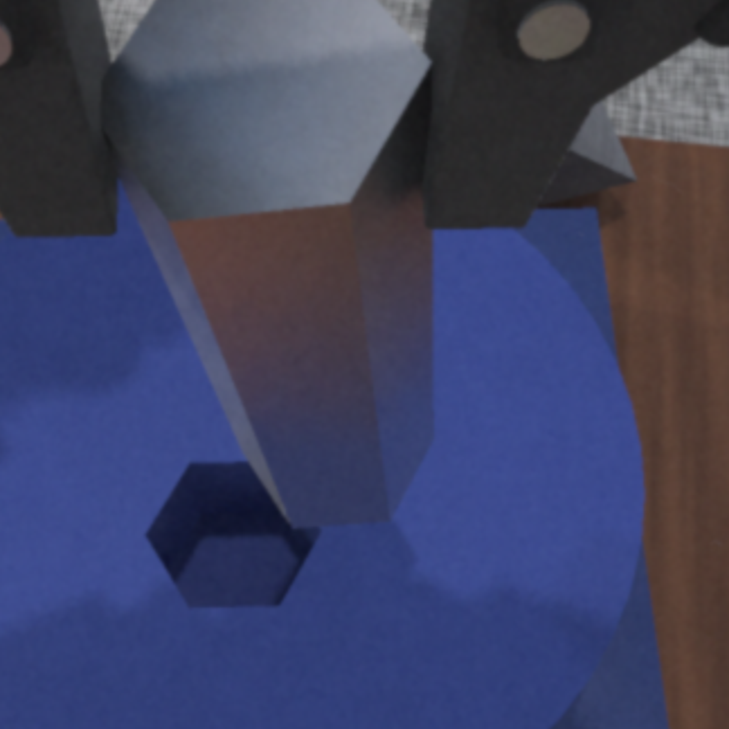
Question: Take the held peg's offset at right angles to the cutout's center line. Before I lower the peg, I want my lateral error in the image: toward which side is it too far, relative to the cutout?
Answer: The right.

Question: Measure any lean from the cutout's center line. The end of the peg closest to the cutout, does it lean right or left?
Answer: It leans right.

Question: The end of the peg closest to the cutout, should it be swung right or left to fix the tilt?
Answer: It should be swung left.

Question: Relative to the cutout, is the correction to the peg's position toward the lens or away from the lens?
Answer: Toward the lens
